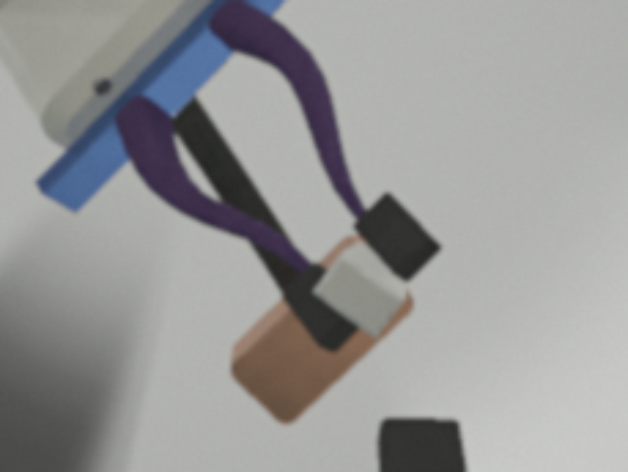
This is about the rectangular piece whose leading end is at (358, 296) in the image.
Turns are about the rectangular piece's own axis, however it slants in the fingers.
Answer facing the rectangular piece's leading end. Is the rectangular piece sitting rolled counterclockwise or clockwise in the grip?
Counterclockwise
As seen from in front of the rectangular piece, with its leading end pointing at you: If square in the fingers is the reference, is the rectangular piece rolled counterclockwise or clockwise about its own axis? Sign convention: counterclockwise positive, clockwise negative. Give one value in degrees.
10
